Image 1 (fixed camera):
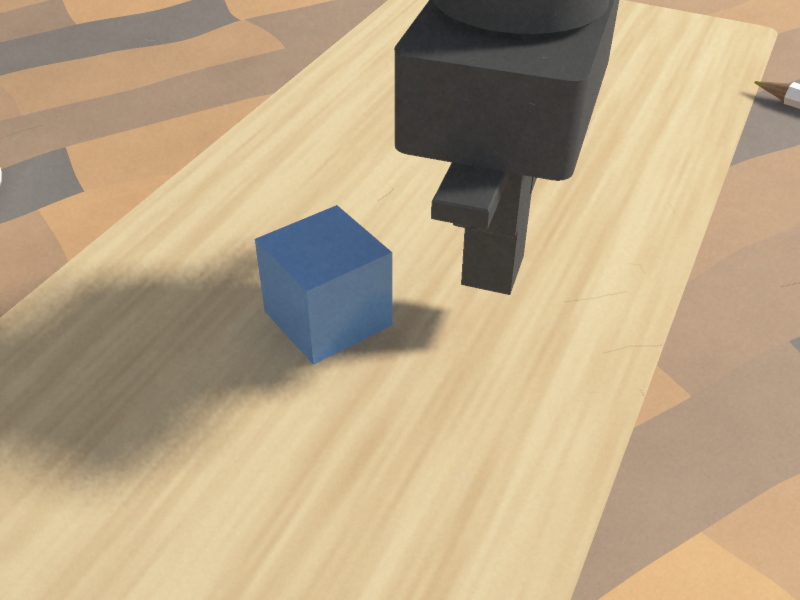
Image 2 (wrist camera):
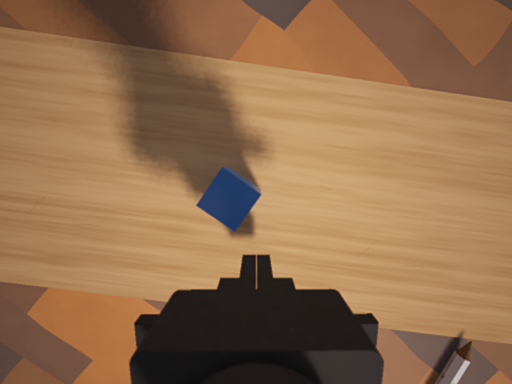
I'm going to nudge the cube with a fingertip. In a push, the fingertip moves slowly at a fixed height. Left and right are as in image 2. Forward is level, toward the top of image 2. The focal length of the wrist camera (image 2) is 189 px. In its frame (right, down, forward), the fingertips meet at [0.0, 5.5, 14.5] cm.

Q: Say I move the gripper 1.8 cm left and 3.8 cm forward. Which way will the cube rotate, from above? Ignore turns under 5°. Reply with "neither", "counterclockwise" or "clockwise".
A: clockwise

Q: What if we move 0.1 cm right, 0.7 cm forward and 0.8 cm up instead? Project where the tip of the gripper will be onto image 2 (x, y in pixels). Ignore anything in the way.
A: [257, 261]
